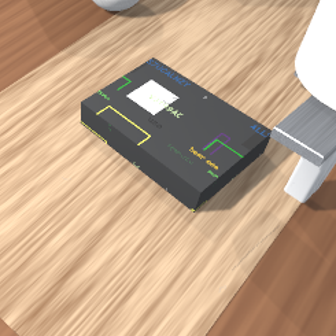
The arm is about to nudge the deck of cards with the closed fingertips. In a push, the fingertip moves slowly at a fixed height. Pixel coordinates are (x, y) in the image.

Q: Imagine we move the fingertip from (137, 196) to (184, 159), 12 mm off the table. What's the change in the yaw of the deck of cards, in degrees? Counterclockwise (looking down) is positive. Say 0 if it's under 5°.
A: 18

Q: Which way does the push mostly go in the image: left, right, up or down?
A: right
